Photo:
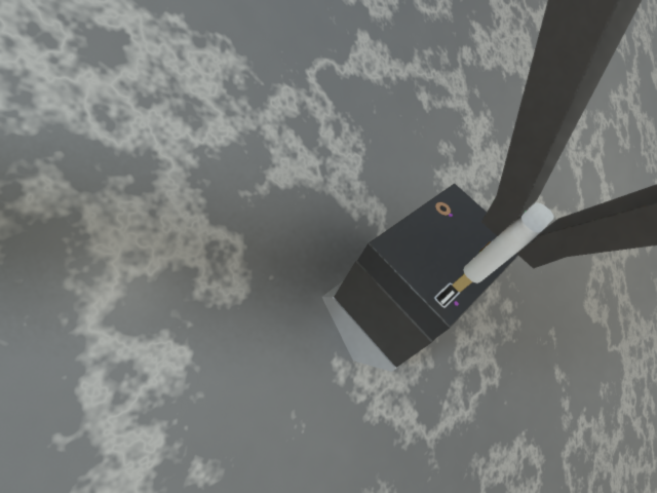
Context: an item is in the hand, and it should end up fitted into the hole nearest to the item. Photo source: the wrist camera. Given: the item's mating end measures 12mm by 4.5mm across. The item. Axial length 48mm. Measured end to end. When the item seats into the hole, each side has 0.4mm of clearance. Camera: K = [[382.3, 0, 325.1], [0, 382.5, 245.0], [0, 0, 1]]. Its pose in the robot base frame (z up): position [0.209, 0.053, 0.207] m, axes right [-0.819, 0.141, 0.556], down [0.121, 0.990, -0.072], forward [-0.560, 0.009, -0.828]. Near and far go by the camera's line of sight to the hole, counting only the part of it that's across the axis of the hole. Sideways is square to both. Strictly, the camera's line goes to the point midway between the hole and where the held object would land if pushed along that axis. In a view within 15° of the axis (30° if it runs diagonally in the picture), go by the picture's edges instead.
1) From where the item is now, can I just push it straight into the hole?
Yes. It's lined up and straight, so guide it straight in.
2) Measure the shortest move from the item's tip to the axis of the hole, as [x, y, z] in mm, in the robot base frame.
[0.0, 0.0, 0.0]
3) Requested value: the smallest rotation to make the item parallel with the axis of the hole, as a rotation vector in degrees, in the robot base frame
[0, 0, 0]
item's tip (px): [462, 281]
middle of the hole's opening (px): [447, 295]
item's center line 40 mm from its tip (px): [522, 230]
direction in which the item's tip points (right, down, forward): [-0.24, 0.53, 0.81]
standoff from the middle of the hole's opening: 13.7 mm
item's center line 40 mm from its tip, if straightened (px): [522, 230]
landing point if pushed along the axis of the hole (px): [447, 295]
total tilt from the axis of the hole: 1°
